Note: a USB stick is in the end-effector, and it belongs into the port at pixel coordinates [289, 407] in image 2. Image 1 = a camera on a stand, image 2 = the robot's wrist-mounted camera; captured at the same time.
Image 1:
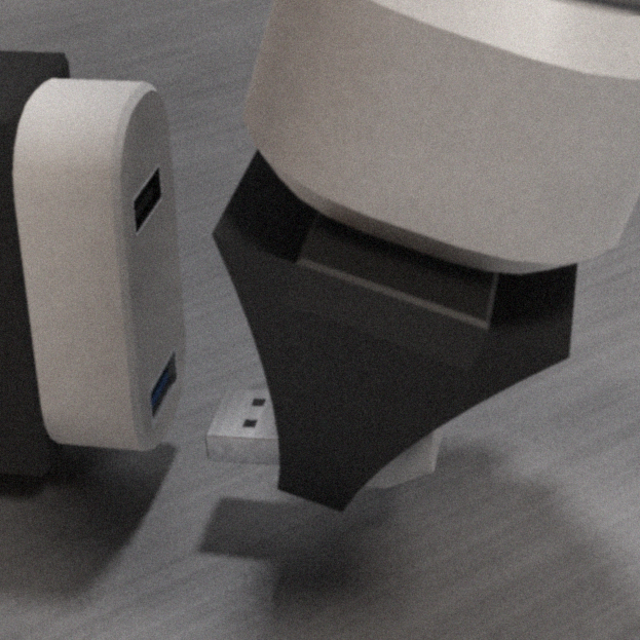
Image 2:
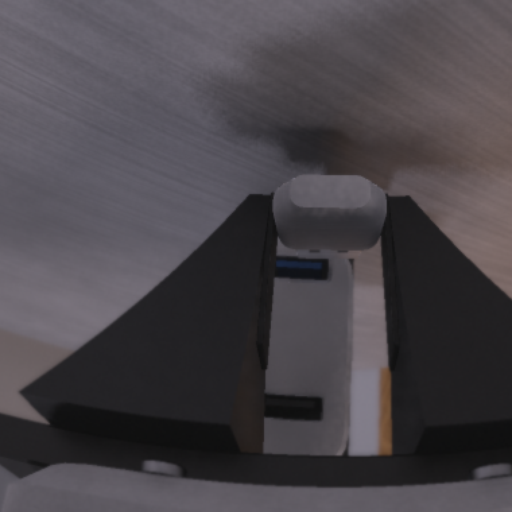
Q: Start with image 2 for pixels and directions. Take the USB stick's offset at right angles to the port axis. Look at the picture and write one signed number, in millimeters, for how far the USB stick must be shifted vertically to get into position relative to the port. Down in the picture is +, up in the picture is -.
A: +31 mm
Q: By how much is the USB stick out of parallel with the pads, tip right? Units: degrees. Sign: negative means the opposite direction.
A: 0
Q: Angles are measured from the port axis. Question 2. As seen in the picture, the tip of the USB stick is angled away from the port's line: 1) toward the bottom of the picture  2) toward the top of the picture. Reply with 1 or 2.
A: 2
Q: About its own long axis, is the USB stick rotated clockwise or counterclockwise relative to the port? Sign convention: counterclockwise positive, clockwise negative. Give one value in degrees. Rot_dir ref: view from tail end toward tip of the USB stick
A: 2
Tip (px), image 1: (216, 424)
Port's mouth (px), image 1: (147, 199)
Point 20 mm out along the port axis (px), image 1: (290, 207)
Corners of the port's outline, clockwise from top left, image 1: (158, 165), (161, 197), (135, 235), (132, 201)
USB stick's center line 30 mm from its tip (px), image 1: (428, 435)
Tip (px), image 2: (328, 248)
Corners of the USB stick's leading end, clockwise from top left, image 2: (298, 237), (358, 237), (359, 259), (297, 258)
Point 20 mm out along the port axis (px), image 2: (282, 401)
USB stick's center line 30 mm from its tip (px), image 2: (330, 194)
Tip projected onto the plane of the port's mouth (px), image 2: (328, 262)
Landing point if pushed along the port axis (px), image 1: (152, 418)
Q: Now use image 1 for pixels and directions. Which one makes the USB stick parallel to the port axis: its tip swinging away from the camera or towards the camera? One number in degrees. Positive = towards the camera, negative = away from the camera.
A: 1
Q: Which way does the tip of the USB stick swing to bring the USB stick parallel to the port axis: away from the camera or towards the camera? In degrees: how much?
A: Towards, 1°
